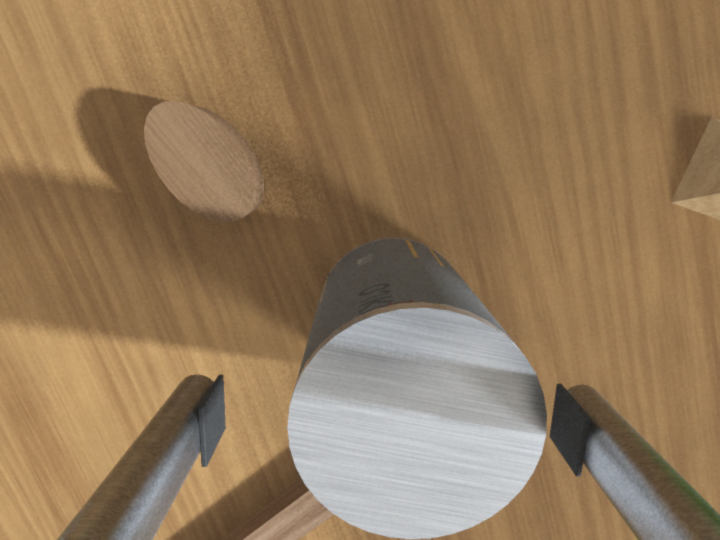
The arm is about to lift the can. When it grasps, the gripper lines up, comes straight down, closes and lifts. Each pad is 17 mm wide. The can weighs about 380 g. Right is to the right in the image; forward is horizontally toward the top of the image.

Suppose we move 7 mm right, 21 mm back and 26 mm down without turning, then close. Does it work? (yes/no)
yes

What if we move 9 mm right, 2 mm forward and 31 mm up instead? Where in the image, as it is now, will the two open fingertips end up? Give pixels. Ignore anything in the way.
[227, 467] and [654, 478]

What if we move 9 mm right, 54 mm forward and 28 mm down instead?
[266, 199] and [562, 208]

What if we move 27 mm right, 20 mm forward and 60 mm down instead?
[333, 277] and [566, 283]

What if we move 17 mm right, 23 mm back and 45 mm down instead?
[305, 397] and [544, 404]
